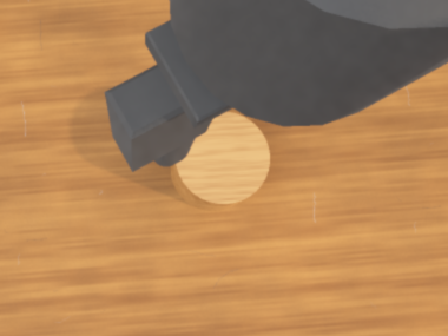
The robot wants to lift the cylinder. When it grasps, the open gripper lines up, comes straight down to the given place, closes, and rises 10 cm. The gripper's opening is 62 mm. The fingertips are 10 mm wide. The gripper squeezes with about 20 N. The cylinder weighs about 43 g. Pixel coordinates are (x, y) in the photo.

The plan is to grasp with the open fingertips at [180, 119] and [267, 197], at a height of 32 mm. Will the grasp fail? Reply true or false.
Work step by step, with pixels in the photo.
Way in: clear.
The fingers overlap it by 5 mm from their tips.
Width at the pads: 48 mm
Once gripped, the pads press on it head-on.
Weight: about 43 g
Center of mass: [217, 163], 2 mm horizontally from the middle of where it's gripped
The pads can hold that.
Answer: false
